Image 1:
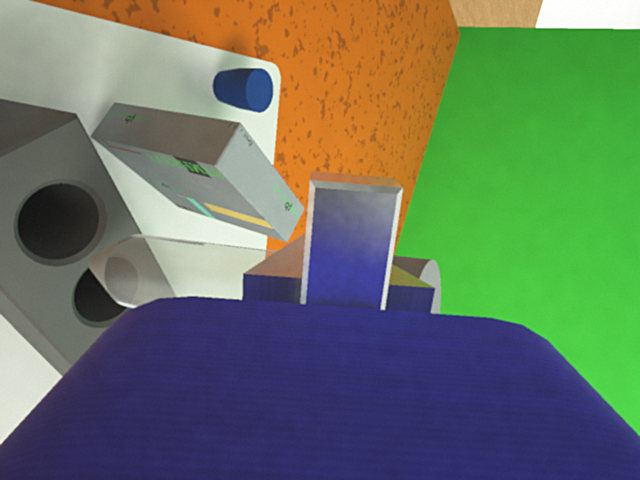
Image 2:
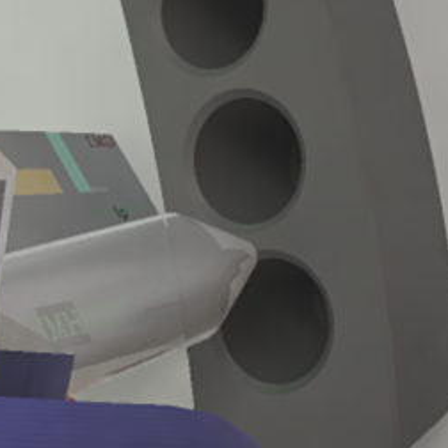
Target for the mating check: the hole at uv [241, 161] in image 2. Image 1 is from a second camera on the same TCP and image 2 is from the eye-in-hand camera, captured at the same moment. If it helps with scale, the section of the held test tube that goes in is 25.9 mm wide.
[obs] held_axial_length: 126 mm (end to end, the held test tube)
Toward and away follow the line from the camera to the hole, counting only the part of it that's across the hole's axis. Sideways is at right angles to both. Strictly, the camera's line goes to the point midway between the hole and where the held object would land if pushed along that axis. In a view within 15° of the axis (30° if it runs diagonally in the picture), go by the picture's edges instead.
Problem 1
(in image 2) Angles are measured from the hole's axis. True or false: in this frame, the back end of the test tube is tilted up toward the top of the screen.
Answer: False
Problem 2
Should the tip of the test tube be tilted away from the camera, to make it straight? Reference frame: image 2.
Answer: Yes
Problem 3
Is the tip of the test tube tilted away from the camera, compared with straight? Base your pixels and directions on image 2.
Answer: No
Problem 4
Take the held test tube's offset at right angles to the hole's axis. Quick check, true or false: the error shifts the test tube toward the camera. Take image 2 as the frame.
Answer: True
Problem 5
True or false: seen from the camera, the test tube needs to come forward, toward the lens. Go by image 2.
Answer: False
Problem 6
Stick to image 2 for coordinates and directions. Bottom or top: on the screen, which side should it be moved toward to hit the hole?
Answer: top
